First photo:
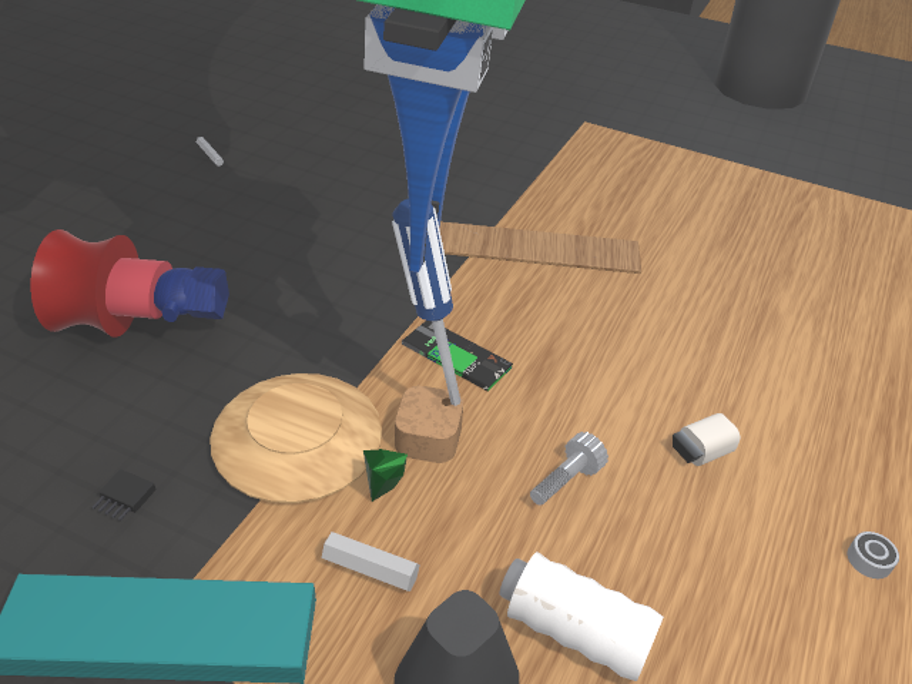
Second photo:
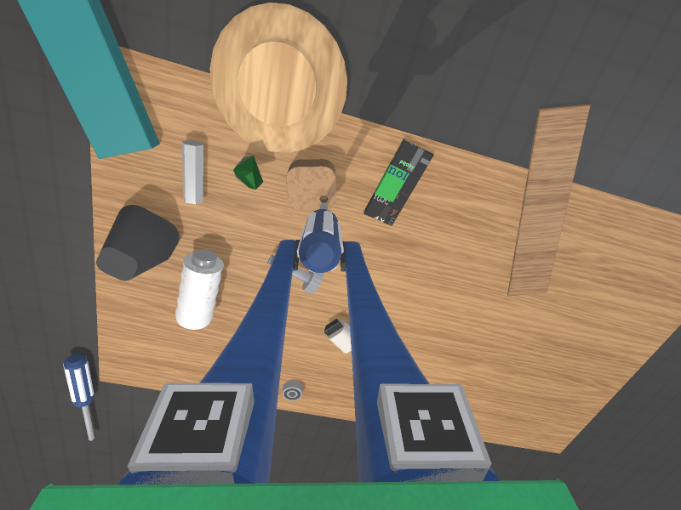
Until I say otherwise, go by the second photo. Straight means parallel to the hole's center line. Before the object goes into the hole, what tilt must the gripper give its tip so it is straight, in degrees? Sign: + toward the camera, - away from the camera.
+12°
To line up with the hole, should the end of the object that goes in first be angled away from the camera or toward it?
toward
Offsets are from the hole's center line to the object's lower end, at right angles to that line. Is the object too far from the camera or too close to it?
Too far from the camera, by 4.5 mm.
